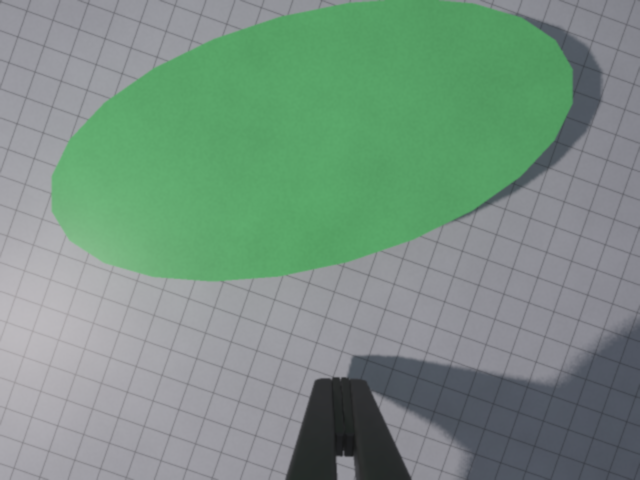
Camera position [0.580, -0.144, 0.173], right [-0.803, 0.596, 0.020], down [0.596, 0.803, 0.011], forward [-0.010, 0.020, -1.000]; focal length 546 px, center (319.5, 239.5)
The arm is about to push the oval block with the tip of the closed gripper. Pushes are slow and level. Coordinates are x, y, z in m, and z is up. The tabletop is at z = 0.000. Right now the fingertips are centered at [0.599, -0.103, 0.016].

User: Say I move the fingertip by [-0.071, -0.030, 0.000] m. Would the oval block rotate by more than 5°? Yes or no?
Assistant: Yes

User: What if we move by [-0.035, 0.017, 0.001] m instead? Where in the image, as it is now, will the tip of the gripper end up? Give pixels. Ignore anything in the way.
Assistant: [473, 363]

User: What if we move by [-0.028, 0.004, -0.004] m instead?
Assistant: [424, 337]
